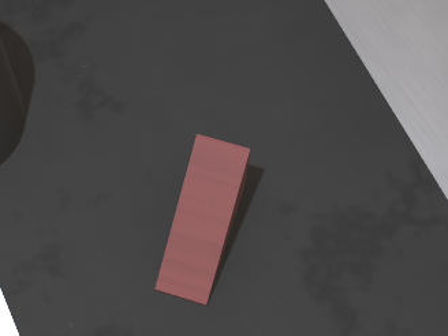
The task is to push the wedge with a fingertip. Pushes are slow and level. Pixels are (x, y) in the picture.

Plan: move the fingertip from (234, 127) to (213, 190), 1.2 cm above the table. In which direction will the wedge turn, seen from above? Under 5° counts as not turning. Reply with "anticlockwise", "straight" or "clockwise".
straight

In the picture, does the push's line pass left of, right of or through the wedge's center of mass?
Through it

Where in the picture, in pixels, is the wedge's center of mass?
(207, 208)

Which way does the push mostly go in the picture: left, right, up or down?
down
